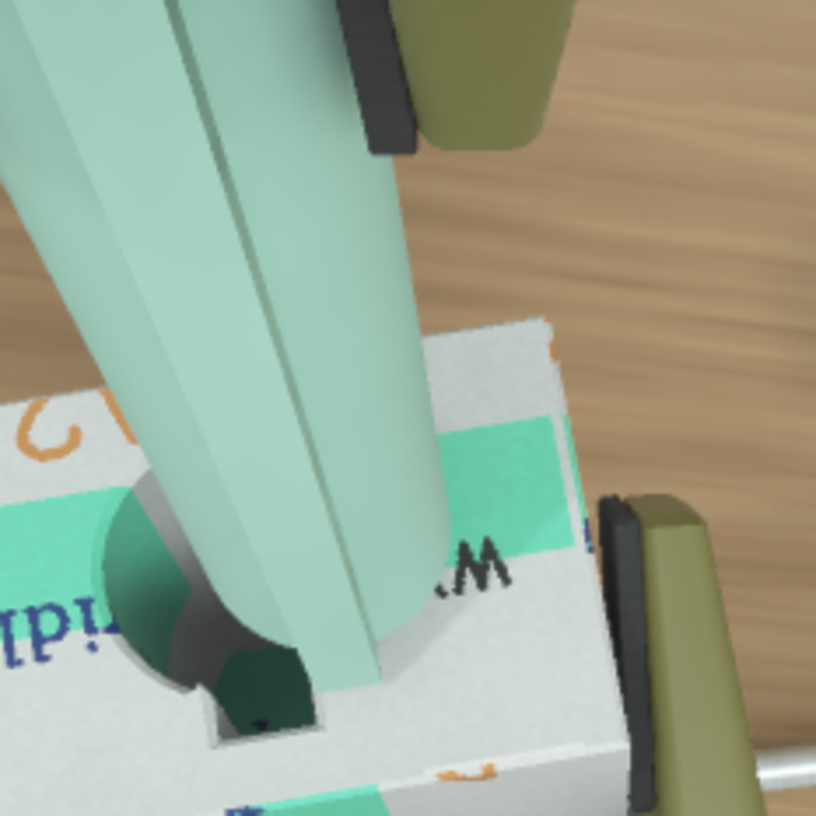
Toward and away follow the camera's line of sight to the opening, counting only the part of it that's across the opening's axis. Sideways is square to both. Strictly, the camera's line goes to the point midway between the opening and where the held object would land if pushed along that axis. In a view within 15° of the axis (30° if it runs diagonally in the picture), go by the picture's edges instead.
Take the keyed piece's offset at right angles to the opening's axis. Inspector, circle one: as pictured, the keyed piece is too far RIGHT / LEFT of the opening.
Right
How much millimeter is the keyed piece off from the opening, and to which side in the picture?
6.5 mm to the right
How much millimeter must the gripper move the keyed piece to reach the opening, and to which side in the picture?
6.5 mm to the left
